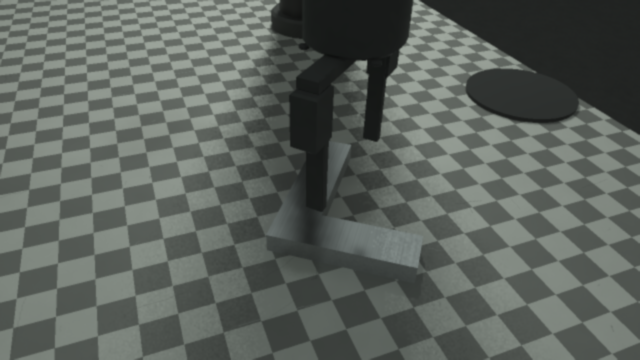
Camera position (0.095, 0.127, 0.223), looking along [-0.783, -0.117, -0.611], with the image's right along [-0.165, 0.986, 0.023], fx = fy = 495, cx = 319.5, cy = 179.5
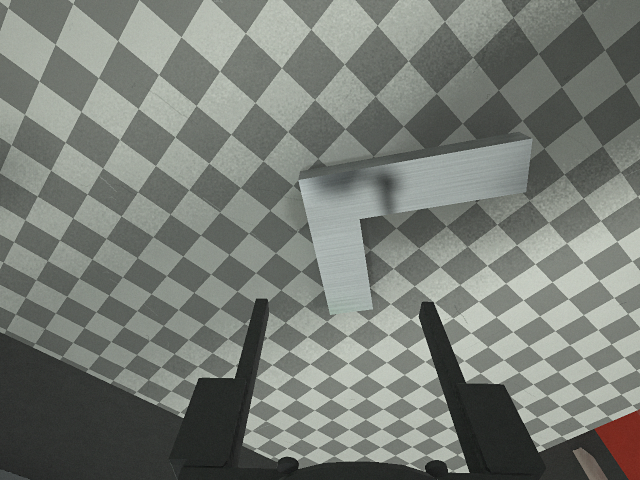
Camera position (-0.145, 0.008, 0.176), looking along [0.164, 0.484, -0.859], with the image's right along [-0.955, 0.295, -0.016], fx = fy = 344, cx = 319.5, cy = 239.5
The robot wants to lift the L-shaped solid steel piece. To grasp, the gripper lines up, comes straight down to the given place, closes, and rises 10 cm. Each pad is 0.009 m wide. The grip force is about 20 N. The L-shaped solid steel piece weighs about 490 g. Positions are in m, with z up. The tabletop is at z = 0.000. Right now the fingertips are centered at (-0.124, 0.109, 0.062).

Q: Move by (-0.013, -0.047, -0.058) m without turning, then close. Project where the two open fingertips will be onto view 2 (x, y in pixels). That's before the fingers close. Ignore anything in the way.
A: (275, 156) and (405, 158)

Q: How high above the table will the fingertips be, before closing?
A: 0.004 m

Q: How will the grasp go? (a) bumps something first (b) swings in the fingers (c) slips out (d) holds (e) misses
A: a

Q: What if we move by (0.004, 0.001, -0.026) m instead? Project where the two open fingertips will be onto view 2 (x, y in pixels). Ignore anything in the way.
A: (269, 274) and (400, 277)

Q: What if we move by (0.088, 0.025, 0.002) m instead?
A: (125, 381) and (255, 384)

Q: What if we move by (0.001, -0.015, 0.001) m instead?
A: (253, 282) and (412, 286)

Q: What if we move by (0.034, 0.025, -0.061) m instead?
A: (246, 282) and (350, 284)

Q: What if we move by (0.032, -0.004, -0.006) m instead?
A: (203, 306) and (346, 308)

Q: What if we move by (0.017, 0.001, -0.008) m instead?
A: (238, 303) and (380, 306)
